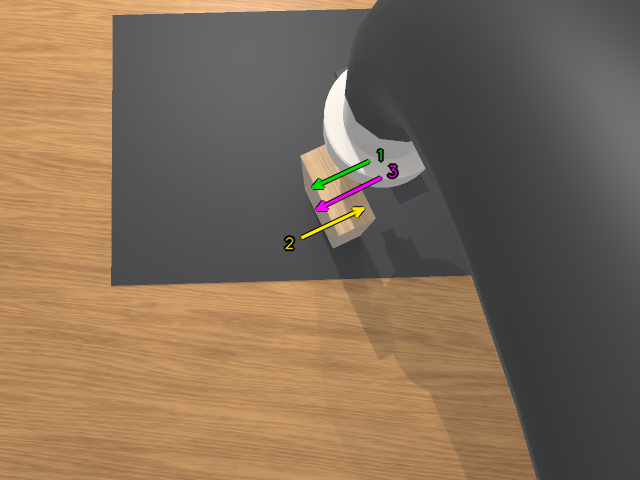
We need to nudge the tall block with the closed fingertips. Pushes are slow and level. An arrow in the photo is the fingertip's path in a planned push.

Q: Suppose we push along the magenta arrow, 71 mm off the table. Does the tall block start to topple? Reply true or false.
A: true
